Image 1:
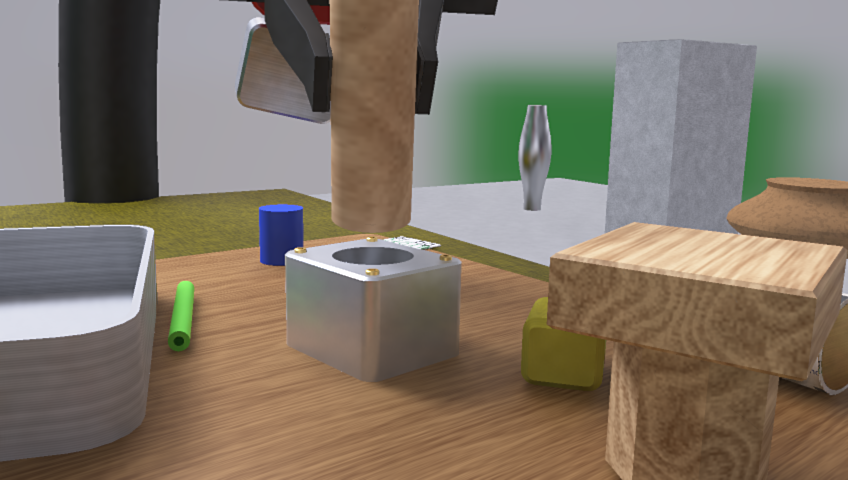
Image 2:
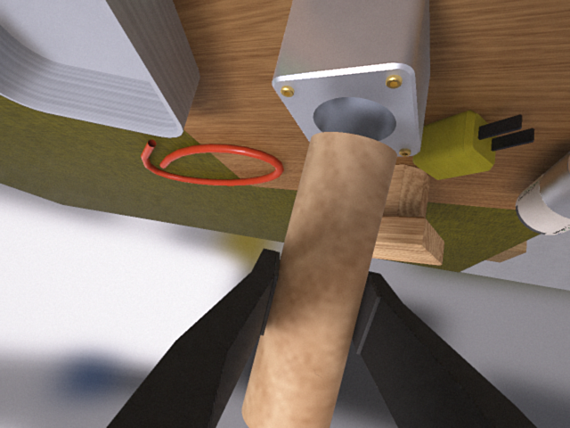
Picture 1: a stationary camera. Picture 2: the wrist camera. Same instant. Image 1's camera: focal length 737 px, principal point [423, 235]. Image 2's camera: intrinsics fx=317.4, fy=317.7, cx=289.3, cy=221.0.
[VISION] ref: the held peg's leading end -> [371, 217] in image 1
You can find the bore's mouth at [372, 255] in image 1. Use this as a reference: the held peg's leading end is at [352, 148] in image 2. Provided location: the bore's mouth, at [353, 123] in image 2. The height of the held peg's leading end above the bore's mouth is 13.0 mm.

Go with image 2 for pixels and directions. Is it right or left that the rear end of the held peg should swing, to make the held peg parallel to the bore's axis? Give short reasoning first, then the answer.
Tip at [352, 148]
50 mm back along its center line: [316, 292]
If it were straight, that would be at [325, 297]
The difference has a component of 10.1 px left
At about 3.16 px/mm, that's 10.1 / 3.16 = 3.2 mm
Its rear end leans asin(3.2 / 50) = 4° that way, so its tip points right
Answer: right
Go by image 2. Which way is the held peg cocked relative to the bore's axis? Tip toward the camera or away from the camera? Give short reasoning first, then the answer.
If it were straight, the held peg would be seen about 63° from end-on
It's seen about 74° from end-on
Its rear end leans 74 - 63 = 11° away from the camera, so its tip points toward the camera
Answer: toward
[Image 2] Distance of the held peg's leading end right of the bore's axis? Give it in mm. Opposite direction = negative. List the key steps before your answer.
Tip at [352, 148], bore at [353, 123]
Gap along the axis ≈ 13.0 mm
Pushed straight in, it lands at [359, 114]
Its miss has a component of 4.1 px right
Scale that way ≈ 2.84 px/mm
Offset = 4.1 / 2.84 = 1.4 mm
Answer: +1.4
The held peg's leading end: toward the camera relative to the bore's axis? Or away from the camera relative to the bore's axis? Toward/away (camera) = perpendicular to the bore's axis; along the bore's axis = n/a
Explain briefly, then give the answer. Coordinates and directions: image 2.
Image 2: tip at [352, 148], bore at [353, 123]
Image 1: tip at [371, 217], bore at [372, 255]
Let g be the gap along the axis, d the offset away from image 2's camera, and s the offset to the right in image 2
s ≈ 1.4 mm
In image 2 it looks 8.2 mm out along the axis: 0.85 g + 0.52 d = 8.2
In image 1 it looks 14.0 mm out along the axis: 0.98 g - 0.21 d + 0.08 s = 14.0
Solving: g = 13.0 mm, d = -5.5 mm
Answer: toward
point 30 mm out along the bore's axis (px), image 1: [373, 173]
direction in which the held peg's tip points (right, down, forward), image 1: [-0.04, 0.92, 0.38]
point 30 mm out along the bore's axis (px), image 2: [339, 200]
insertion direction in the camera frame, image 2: [0.21, -0.95, 0.22]
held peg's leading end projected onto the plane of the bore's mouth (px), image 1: [371, 252]
